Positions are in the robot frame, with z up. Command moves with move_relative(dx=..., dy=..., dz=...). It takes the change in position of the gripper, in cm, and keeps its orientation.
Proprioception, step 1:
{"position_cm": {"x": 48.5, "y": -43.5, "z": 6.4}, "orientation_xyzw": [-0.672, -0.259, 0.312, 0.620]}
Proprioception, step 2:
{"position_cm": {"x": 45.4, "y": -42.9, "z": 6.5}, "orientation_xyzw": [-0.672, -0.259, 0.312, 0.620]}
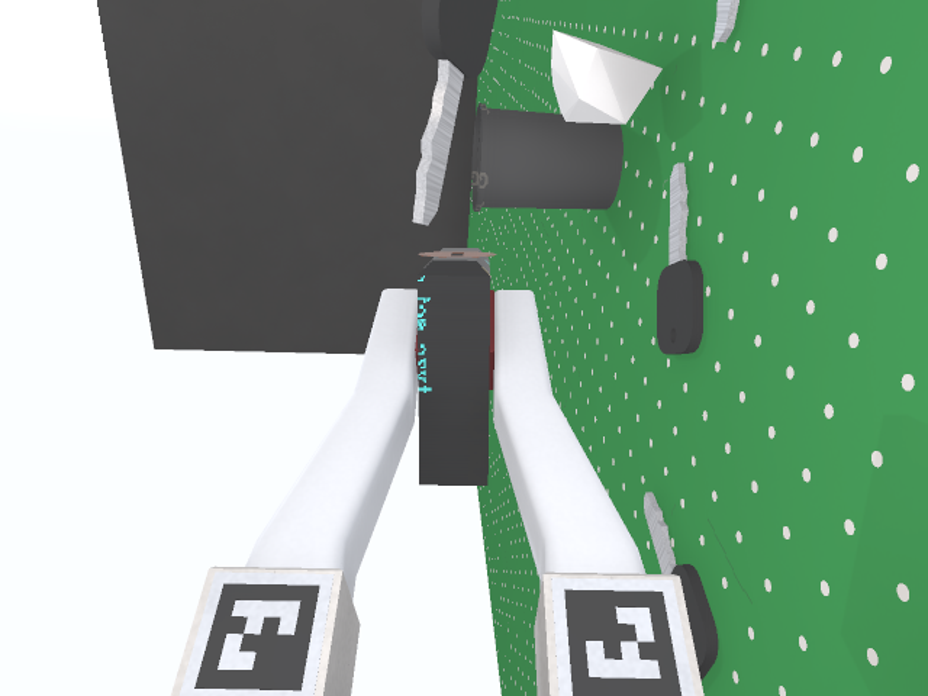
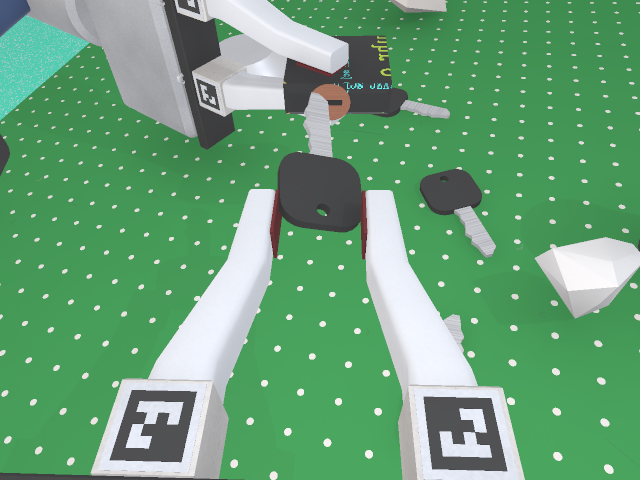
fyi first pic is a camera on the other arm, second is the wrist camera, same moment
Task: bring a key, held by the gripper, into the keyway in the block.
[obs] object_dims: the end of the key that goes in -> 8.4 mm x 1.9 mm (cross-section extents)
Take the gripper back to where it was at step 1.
move_relative(dx=3.1, dy=-0.6, dz=-0.1)
